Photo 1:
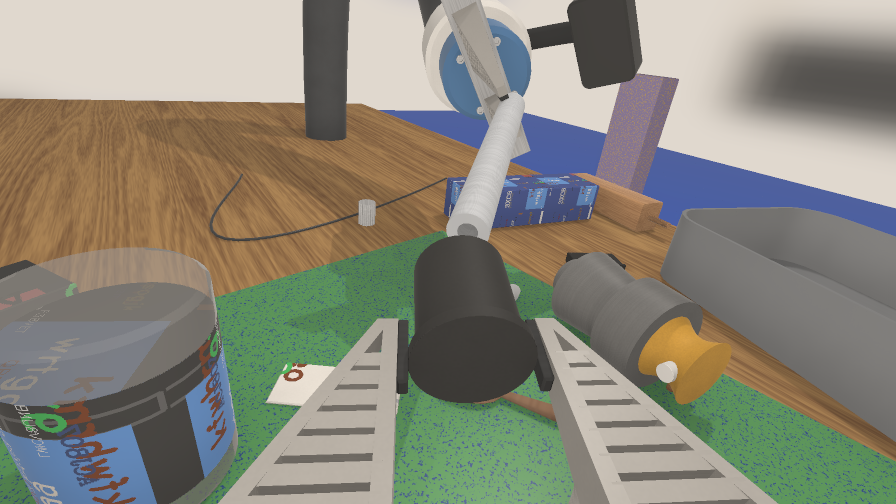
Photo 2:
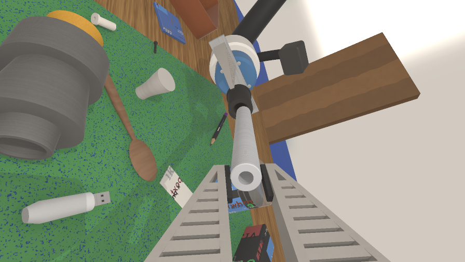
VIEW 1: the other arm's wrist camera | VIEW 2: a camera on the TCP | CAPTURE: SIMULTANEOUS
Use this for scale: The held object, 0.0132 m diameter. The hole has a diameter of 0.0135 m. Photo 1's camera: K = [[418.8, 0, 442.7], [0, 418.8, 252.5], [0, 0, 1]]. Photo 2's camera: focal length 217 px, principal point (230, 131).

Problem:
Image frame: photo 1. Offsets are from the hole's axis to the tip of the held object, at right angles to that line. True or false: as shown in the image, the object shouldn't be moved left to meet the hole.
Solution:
False

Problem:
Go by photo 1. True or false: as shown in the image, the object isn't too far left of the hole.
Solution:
True

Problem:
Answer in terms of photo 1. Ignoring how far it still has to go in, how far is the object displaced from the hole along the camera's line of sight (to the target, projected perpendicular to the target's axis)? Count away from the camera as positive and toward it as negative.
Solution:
-3 mm

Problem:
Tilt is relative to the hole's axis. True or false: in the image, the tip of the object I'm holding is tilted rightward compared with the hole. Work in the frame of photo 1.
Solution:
False

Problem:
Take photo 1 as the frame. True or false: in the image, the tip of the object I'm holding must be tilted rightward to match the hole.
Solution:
True
